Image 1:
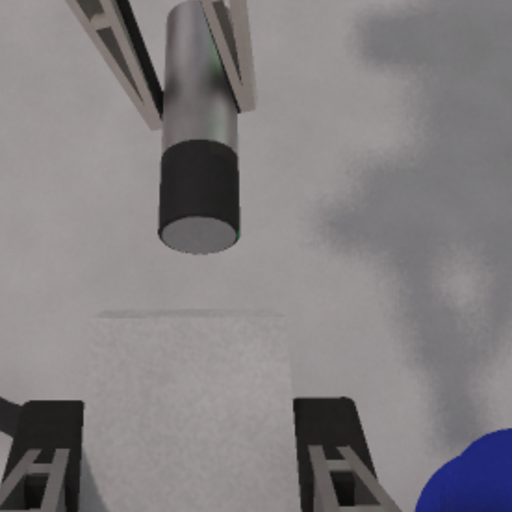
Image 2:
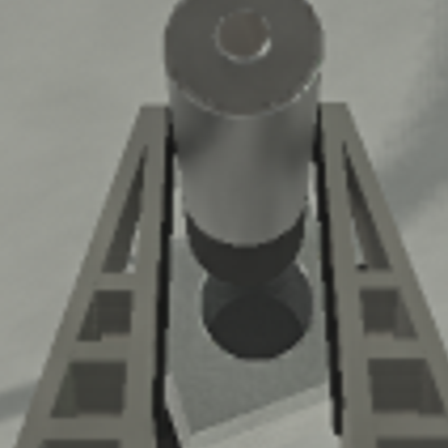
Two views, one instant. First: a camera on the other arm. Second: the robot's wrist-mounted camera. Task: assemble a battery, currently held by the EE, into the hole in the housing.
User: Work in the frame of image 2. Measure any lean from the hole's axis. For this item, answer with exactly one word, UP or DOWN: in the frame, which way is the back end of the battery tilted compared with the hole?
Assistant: UP
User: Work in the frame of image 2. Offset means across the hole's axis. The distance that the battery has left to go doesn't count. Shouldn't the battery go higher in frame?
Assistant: No
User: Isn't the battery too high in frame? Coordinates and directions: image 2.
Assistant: Yes
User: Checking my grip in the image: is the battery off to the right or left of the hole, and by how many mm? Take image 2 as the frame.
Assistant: Left, 1.3 mm
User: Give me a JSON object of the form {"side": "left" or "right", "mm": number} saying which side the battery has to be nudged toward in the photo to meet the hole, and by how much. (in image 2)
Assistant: {"side": "right", "mm": 1.3}
